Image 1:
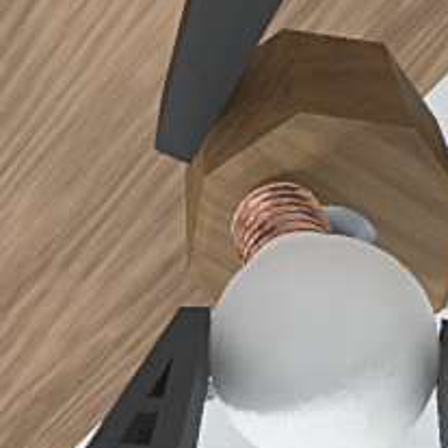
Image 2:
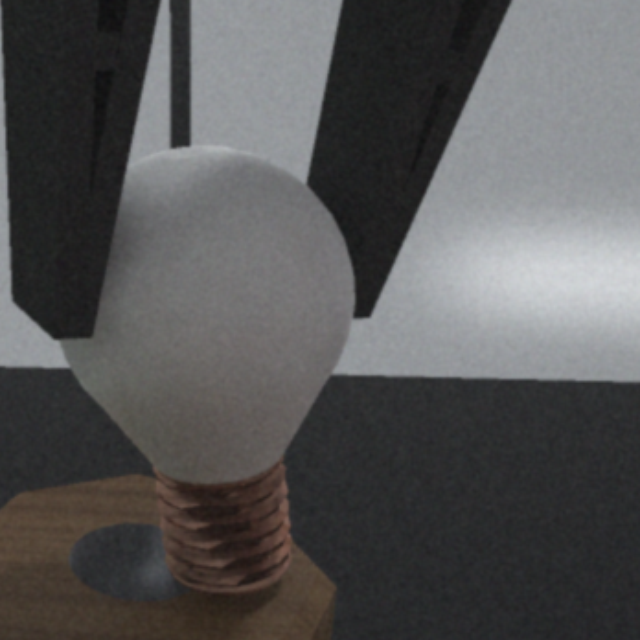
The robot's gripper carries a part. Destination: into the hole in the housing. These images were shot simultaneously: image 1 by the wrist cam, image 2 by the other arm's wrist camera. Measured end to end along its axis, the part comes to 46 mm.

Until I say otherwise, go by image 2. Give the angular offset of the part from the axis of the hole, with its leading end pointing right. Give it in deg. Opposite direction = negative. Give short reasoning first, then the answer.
Leading end at (228, 562)
30 mm back along its center line: (201, 310)
If it were straight, that would be at (245, 308)
The difference has a component of 44.1 px left
At about 10.11 px/mm, that's 44.1 / 10.11 = 4.4 mm
Its rear end leans asin(4.4 / 30) = 8° that way, so its leading end points right
=> 8
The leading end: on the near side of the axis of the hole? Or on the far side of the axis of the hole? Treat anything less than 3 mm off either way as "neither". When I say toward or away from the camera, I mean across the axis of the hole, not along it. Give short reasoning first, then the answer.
Image 2: leading end at (228, 562), hole at (138, 560)
Image 1: leading end at (276, 220), hole at (327, 252)
Let g be the gap along the axis, d the offset away from image 2's camera, and s the offset to the right in image 2
s ≈ 9.9 mm
In image 2 it looks 0.3 mm out along the axis: 0.84 g + 0.55 d - 0.02 s = 0.3
In image 1 it looks -6.4 mm across the axis (right is positive): -0.73 d - 0.68 s = -6.4
Solving: g = 0.9 mm, d = -0.5 mm
=> neither
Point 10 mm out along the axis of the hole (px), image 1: (334, 286)
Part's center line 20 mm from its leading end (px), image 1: (305, 299)
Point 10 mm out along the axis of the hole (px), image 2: (140, 481)
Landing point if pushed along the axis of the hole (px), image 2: (228, 570)
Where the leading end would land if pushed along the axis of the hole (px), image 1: (276, 216)
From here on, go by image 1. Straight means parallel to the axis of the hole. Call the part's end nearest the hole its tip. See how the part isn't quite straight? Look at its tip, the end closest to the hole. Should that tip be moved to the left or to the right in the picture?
Right
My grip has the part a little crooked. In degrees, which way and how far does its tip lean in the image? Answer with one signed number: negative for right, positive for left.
6°
